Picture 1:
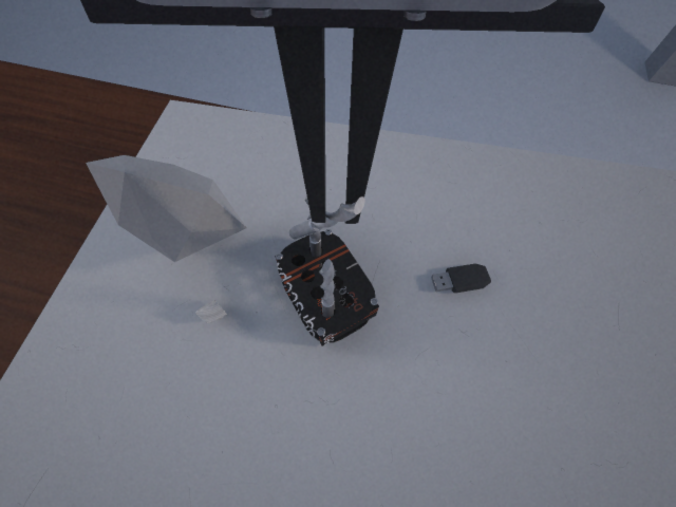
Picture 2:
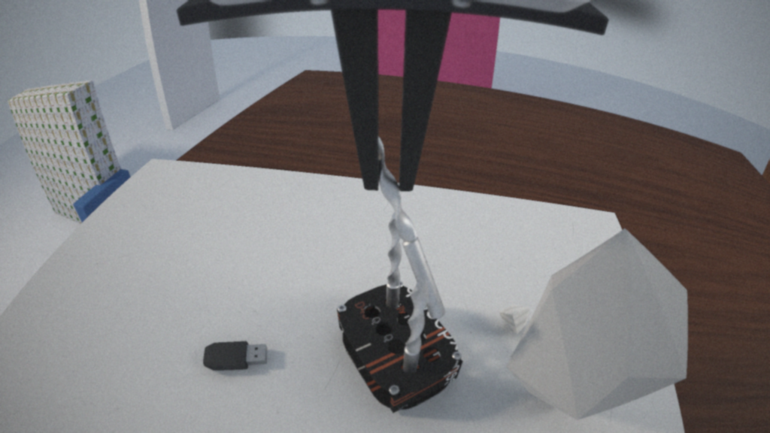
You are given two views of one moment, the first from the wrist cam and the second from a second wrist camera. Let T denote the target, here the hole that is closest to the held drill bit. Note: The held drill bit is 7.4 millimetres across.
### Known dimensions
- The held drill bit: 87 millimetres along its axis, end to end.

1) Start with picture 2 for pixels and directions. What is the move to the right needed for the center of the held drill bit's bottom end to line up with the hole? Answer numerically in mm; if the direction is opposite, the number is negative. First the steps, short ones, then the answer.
Leading end at (438, 314), hole at (432, 354)
Gap along the axis ≈ 35.2 mm
Pushed straight in, it lands at (430, 354)
Its miss has a component of 1.7 px to the left
Scale that way ≈ 1.89 px/mm
Offset = 1.7 / 1.89 = 0.9 mm
Answer: 0.9

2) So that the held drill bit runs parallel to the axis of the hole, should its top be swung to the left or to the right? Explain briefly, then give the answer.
Leading end at (438, 314)
50 mm back along its center line: (400, 215)
If it were straight, that would be at (453, 231)
The difference has a component of 58.1 px to the left
At about 2.58 px/mm, that's 58.1 / 2.58 = 22.5 mm
Its top leans asin(22.5 / 50) = 27° that way, so its leading end points to the right
Answer: right

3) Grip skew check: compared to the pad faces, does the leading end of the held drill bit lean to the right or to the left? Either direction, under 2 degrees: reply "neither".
right

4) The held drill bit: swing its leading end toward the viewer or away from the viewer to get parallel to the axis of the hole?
away

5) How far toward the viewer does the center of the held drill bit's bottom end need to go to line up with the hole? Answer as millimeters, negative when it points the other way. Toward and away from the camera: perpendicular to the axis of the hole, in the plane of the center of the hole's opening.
-0.3
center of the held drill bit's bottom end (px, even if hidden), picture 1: (294, 233)
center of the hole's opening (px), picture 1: (298, 259)
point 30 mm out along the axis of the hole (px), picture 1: (294, 237)
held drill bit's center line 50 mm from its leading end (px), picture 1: (324, 220)
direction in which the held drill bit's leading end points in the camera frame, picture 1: [-0.37, 0.08, 0.93]
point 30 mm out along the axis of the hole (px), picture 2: (439, 321)
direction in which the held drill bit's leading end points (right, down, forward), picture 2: [0.36, 0.90, 0.24]
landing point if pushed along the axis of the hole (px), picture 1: (299, 259)
